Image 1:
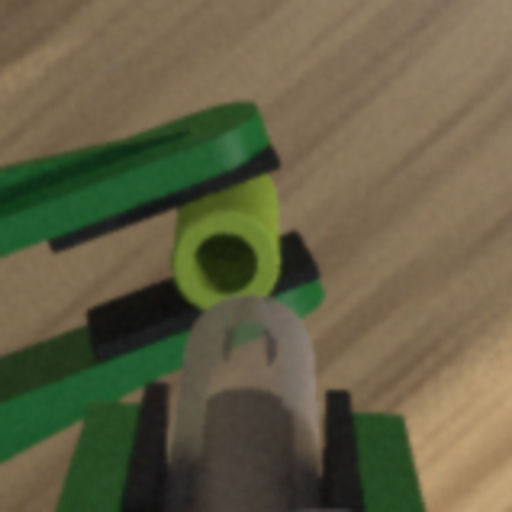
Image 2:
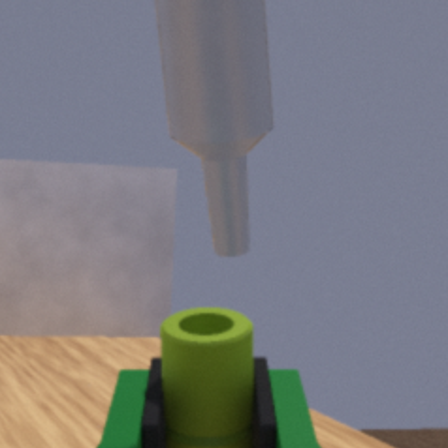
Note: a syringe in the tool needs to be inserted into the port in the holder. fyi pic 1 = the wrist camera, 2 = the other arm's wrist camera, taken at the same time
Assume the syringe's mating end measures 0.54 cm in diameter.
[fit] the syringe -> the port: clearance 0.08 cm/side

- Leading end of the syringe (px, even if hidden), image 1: (250, 315)
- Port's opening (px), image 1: (225, 263)
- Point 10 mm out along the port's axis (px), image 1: (223, 294)
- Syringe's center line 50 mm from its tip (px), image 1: (243, 482)
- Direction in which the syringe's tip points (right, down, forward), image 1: [0.01, -0.29, 0.96]
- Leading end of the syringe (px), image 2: (232, 250)
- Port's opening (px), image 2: (206, 323)
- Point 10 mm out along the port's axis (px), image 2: (204, 248)
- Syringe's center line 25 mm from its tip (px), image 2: (213, 42)
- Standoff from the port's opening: 9.0 mm
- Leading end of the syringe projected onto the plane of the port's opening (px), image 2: (233, 317)
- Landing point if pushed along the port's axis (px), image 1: (251, 287)

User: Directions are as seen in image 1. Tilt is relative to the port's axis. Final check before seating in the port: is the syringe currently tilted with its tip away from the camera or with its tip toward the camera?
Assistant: It is tilted with its tip 4.2° away from the camera.

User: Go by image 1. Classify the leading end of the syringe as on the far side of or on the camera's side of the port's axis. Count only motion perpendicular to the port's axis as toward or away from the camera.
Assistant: Far side

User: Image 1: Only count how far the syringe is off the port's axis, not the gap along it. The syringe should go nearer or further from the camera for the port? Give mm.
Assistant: Nearer, 2.5 mm.

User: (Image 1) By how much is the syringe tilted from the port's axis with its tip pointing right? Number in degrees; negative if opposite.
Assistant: 0.5

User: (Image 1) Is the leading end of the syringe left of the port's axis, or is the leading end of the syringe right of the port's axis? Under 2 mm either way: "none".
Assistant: Right

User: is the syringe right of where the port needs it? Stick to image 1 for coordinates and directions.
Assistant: yes
